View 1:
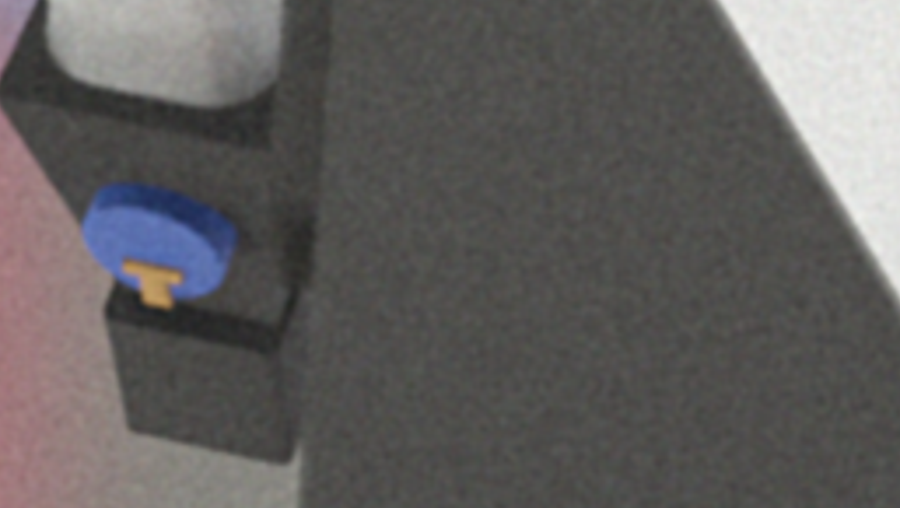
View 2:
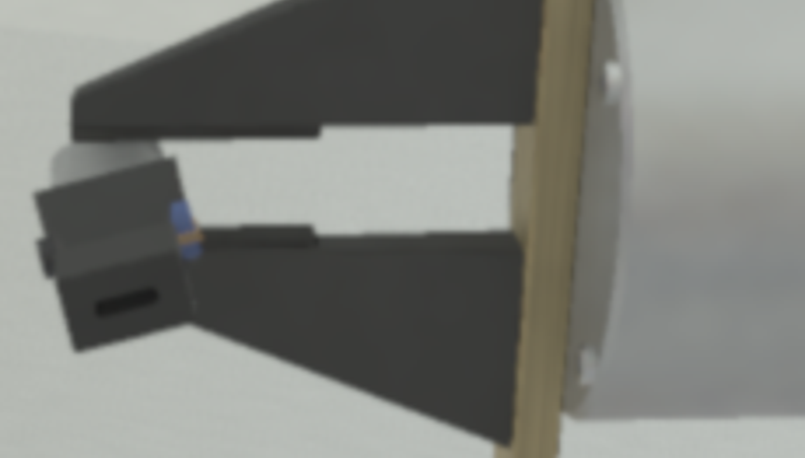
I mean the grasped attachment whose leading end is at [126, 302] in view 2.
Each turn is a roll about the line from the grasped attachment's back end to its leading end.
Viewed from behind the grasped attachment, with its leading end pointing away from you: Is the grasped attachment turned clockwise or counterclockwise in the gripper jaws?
clockwise

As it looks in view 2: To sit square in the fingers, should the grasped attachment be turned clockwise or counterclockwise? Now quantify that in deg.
clockwise, 14 degrees

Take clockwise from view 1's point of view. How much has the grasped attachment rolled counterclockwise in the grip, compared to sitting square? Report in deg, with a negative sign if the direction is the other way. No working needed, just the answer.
-14

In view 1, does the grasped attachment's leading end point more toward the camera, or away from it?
away
